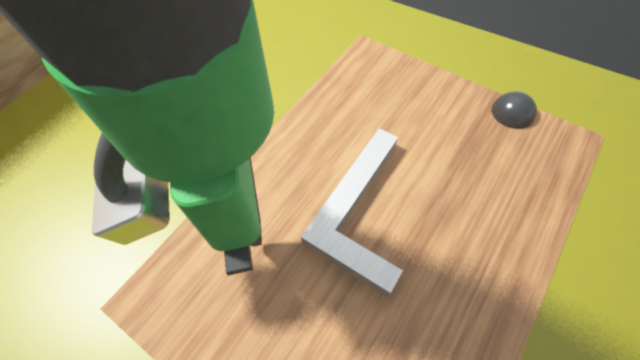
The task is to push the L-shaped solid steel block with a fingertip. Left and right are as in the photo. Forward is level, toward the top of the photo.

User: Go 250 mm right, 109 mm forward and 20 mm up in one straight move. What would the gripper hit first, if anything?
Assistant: The L-shaped solid steel block
